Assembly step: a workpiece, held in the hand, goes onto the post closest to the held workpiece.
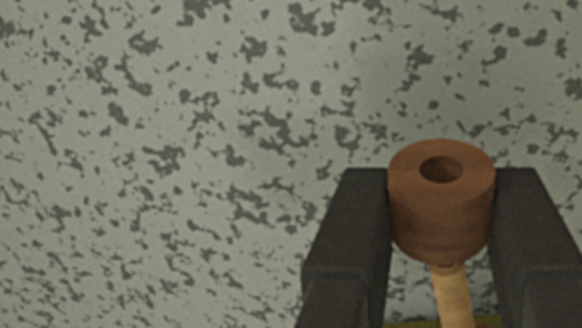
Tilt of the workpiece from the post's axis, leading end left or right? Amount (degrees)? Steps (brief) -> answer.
Leading end at (440, 230)
10 mm back along its center line: (441, 188)
If it were straight, that would be at (432, 188)
The difference has a component of 8.3 px right
At about 5.93 px/mm, that's 8.3 / 5.93 = 1.4 mm
Its rear end leans asin(1.4 / 10) = 8° that way, so its leading end points left
Answer: left, 8°

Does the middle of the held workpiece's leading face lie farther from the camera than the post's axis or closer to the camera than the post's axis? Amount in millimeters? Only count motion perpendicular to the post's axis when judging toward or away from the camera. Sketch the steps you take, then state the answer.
Leading end at (440, 230), post at (445, 259)
Gap along the axis ≈ 8.2 mm
Pushed straight on, it lands at (446, 261)
Its miss has a component of 2.3 px closer to the camera
Scale that way ≈ 3.77 px/mm
Offset = 2.3 / 3.77 = 0.6 mm
Answer: closer, 0.6 mm
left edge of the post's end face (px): (434, 261)
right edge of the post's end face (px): (457, 257)
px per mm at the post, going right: 5.3
